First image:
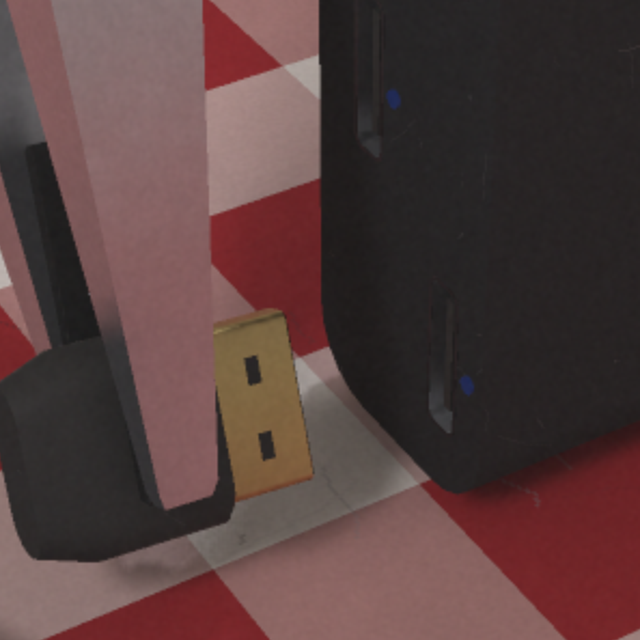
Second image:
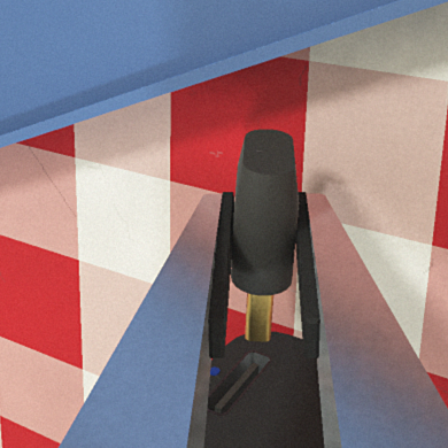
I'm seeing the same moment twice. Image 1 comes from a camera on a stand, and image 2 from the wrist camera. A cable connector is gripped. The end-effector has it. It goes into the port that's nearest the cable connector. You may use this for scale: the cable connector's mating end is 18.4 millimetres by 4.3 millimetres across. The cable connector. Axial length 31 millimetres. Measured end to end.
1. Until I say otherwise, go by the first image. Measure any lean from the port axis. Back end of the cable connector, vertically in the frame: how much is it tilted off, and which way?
4°, up
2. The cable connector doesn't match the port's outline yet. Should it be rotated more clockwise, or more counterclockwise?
It should be rotated more clockwise.
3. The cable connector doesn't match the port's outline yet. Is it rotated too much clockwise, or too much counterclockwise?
It's rotated too much counterclockwise.
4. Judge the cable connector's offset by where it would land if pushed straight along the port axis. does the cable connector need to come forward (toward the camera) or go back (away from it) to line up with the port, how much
forward, 2.6 mm
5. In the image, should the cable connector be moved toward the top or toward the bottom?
Bottom
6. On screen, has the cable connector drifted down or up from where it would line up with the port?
Up
